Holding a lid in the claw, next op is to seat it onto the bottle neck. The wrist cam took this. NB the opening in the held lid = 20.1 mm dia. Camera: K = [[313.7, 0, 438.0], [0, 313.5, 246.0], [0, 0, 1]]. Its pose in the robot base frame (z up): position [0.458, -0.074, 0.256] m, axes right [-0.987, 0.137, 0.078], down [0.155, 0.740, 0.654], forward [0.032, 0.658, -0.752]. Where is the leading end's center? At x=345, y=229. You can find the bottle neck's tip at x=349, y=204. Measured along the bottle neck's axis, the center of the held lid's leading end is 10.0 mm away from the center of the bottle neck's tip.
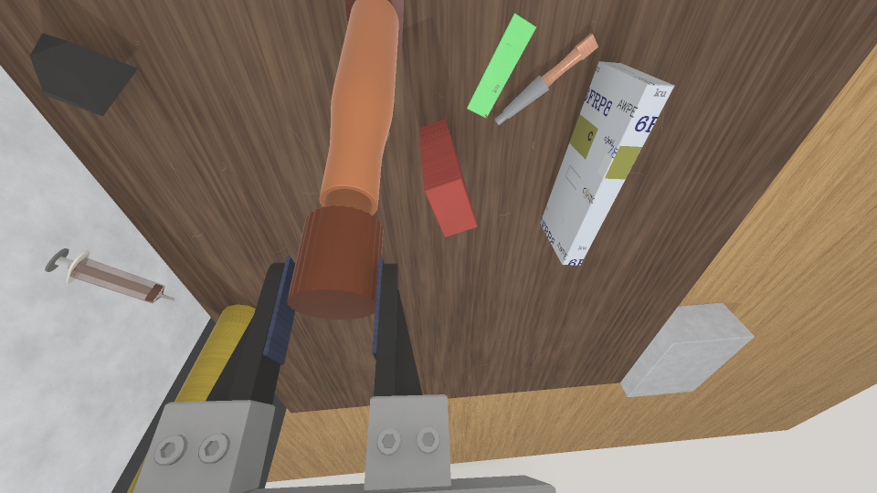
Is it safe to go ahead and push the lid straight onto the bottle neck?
Yes. It's lined up and straight, so slide it straight on.
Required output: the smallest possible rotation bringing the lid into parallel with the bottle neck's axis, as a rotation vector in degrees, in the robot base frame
[0, 0, 0]
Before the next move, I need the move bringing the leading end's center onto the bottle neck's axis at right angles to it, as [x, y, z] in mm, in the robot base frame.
[0.0, 0.0, 0.0]
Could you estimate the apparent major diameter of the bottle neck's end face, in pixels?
59 px
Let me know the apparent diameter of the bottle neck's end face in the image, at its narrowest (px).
35 px
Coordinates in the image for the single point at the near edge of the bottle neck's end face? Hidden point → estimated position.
x=351, y=186
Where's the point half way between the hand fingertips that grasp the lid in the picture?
x=339, y=266
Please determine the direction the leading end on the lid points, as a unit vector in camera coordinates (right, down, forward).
[-0.03, -0.86, 0.51]
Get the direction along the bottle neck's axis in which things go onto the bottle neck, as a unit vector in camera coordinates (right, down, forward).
[-0.03, -0.86, 0.51]
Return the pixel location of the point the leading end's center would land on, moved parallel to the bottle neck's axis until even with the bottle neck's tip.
x=349, y=204
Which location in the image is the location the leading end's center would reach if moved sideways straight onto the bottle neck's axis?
x=345, y=229
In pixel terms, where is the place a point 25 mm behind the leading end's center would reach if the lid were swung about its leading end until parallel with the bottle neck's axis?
x=334, y=303
